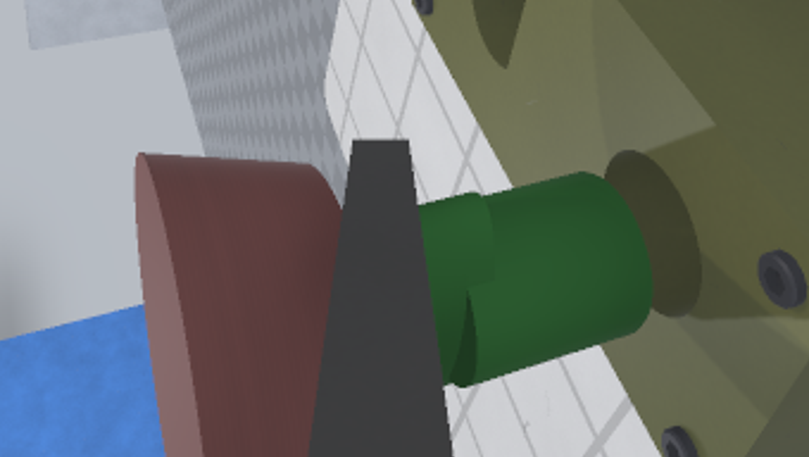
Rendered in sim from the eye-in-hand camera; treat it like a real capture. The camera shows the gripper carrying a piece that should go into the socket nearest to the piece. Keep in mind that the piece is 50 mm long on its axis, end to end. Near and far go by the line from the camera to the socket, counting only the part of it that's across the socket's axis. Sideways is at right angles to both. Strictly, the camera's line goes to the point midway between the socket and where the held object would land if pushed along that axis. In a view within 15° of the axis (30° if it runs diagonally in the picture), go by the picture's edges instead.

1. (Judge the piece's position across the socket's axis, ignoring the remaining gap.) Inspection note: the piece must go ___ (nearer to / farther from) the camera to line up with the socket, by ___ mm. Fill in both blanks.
Nearer to, 2.1 mm
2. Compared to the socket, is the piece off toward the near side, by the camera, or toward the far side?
Toward the far side, 2.1 mm.
